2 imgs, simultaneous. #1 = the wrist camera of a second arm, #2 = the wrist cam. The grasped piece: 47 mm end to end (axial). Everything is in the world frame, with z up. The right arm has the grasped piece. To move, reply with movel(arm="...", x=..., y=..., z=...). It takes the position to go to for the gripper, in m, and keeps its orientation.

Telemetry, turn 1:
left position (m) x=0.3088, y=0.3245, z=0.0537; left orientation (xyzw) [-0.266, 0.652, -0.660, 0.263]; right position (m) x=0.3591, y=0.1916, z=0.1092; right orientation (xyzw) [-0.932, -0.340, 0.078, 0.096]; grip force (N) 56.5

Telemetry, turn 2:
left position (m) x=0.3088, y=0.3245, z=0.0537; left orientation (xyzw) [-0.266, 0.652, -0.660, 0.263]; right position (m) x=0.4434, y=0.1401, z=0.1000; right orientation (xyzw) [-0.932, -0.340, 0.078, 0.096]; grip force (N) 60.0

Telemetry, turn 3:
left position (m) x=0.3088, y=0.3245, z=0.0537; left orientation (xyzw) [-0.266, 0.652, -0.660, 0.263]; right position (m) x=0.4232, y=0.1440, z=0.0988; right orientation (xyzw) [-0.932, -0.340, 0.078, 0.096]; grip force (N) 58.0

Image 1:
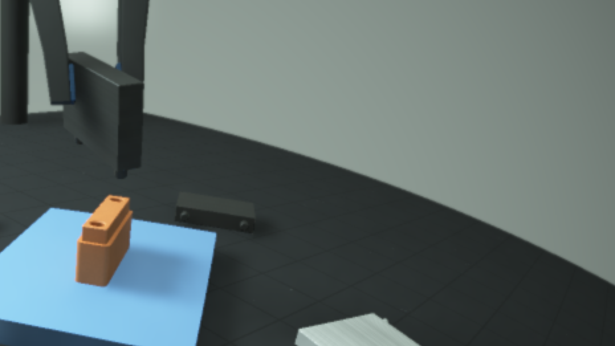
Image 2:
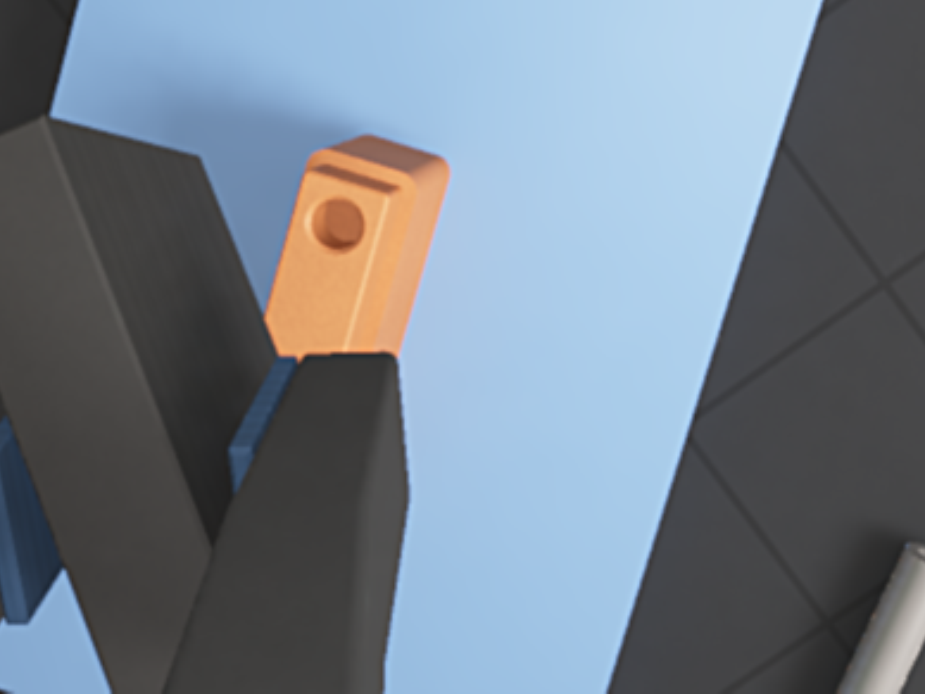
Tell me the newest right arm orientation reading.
[-0.932, -0.340, 0.078, 0.096]
